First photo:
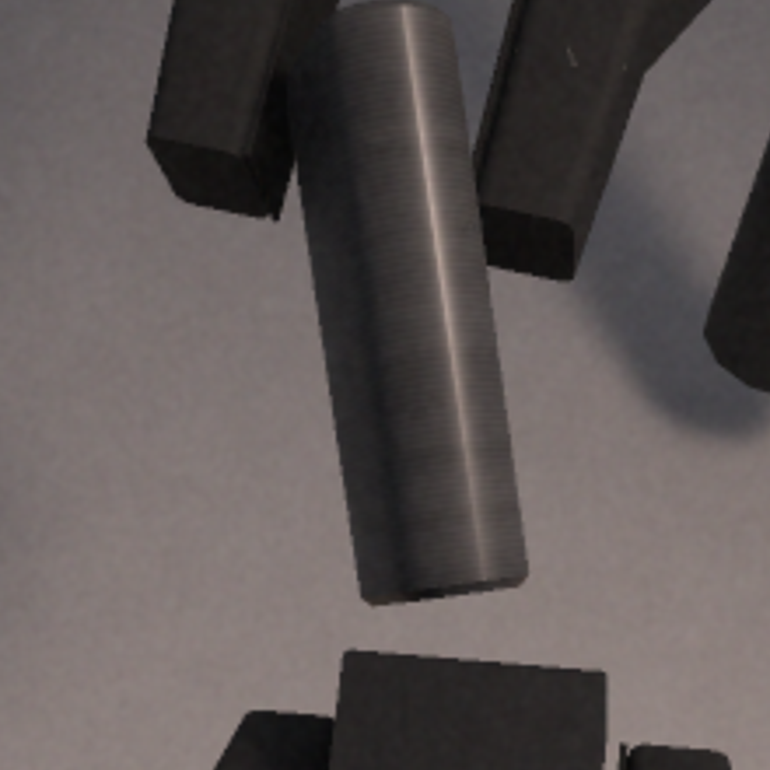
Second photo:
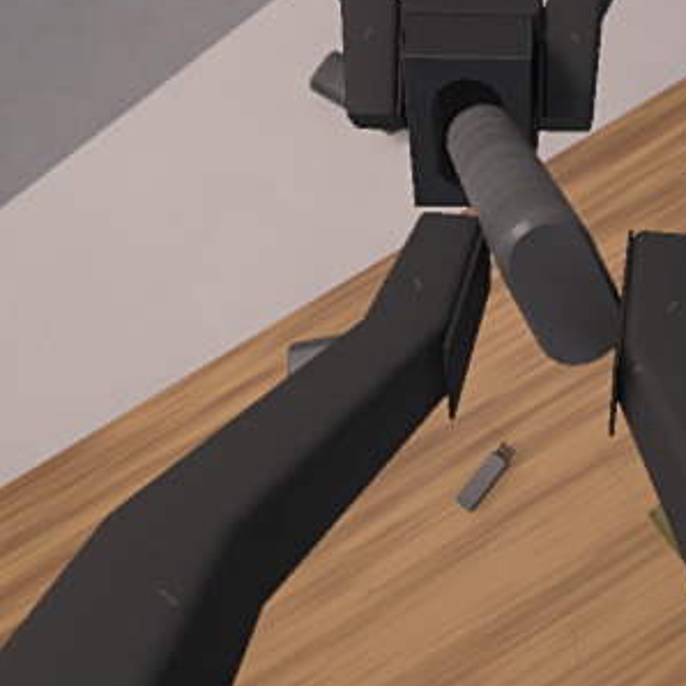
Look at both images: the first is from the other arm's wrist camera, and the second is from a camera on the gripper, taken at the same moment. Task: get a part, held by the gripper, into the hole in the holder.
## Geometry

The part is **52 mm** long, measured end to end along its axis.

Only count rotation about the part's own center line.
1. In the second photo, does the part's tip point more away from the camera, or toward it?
Away
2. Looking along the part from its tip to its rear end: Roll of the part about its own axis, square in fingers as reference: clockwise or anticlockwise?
Clockwise
